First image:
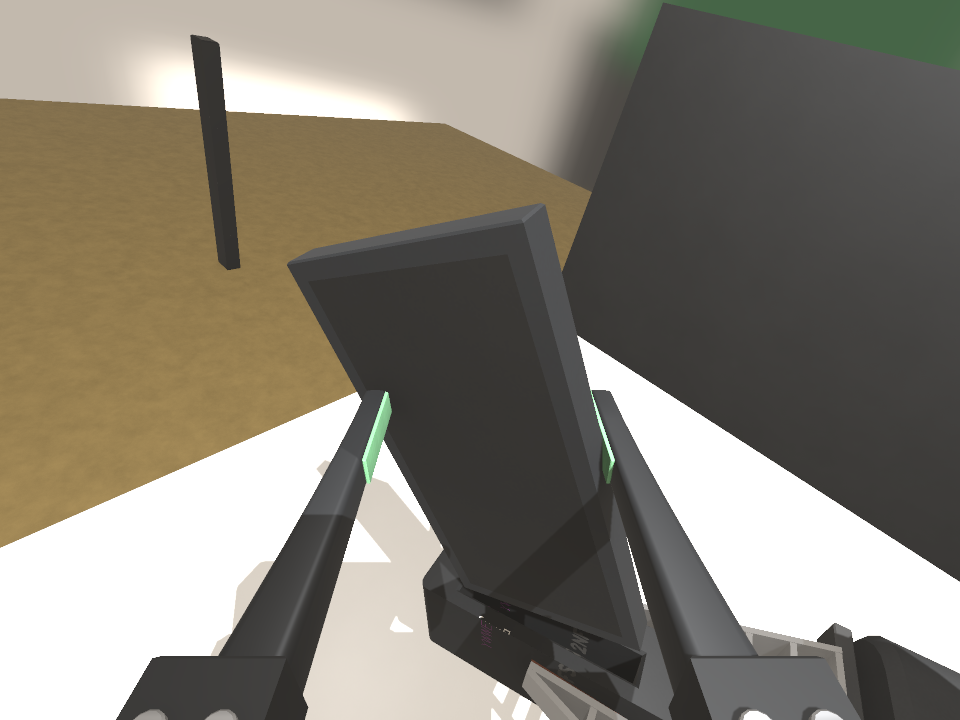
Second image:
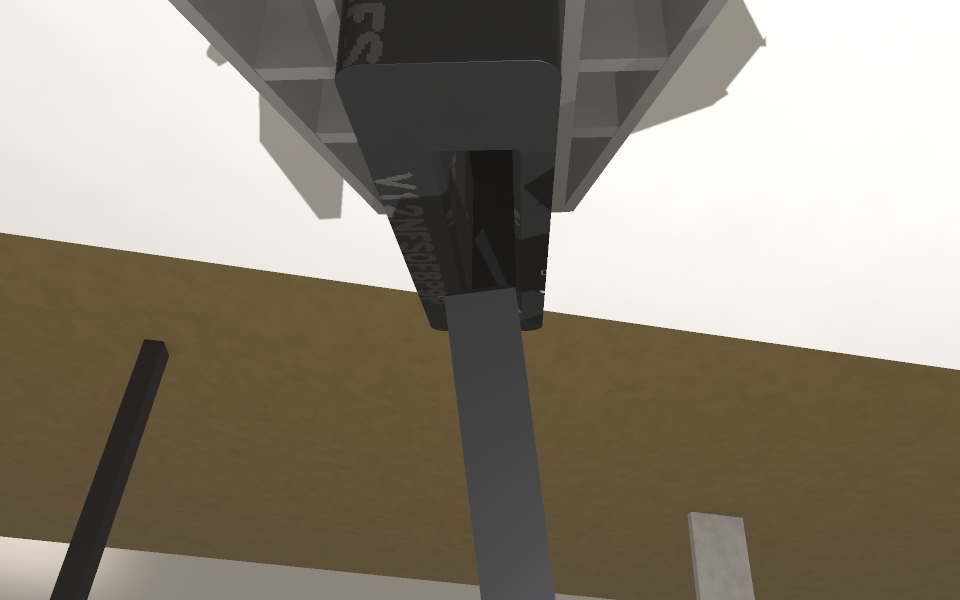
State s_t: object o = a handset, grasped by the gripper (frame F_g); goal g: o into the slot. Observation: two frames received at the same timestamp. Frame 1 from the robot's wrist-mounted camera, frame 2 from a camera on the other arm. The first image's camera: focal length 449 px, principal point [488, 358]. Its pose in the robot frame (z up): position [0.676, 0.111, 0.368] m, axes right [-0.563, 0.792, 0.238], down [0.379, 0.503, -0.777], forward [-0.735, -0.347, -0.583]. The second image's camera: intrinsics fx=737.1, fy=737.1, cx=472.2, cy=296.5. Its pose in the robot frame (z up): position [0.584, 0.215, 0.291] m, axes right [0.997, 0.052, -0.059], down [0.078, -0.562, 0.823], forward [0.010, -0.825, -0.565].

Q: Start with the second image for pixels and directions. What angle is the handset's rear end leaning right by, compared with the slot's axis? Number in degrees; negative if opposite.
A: 8

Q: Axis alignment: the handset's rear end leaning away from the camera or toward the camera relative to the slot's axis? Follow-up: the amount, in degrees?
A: away, 16 degrees

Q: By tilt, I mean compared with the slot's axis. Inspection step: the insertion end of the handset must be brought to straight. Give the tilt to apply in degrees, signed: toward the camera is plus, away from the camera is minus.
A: -16°

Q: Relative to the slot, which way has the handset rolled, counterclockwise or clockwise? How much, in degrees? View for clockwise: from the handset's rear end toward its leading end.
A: 0 degrees

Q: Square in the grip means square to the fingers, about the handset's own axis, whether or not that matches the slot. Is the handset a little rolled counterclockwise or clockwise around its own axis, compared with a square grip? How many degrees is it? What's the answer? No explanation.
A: clockwise, 29 degrees
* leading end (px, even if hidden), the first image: [547, 603]
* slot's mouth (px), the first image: [545, 619]
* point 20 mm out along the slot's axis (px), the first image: [549, 584]
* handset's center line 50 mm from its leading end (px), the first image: [503, 499]
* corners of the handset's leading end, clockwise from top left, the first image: [477, 568], [645, 624], [639, 650], [466, 587]
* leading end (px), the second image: [485, 302]
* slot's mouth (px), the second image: [486, 251]
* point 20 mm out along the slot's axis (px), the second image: [485, 368]
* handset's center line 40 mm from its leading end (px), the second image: [516, 552]
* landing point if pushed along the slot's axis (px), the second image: [485, 251]
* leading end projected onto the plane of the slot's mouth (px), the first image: [545, 619]
